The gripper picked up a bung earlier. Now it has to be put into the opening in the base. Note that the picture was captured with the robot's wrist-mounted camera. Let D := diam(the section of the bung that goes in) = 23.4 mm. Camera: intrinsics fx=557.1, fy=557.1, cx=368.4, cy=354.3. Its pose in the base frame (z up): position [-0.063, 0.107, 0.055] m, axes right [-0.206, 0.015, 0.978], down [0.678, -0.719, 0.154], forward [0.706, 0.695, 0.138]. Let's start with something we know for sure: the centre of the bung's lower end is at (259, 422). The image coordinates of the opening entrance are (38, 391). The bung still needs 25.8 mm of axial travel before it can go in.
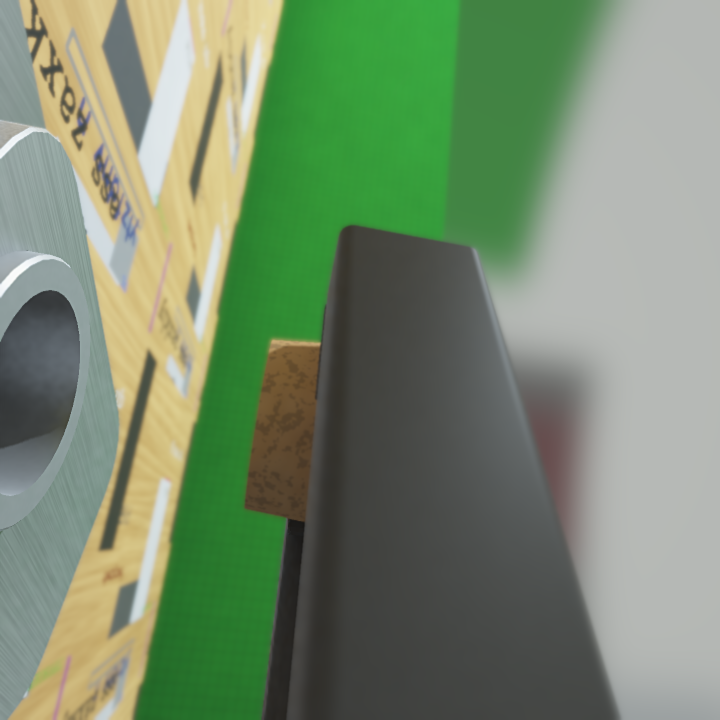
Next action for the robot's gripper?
It's lined up and straight, so push it straight in.
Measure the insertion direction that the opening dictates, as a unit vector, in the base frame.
[0.00, 0.00, -1.00]
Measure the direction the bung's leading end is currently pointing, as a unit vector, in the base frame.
[0.00, 0.00, -1.00]
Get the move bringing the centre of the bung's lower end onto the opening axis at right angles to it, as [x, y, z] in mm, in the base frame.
[0.0, 0.2, 0.0]
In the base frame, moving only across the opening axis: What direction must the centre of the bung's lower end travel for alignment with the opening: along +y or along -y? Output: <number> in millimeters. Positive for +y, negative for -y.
0.2
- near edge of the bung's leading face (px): (255, 422)
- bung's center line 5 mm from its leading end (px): (299, 427)
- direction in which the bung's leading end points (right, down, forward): [-0.98, -0.15, -0.14]
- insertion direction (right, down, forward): [-0.98, -0.15, -0.14]
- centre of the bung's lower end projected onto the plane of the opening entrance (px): (38, 392)
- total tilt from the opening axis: 0°
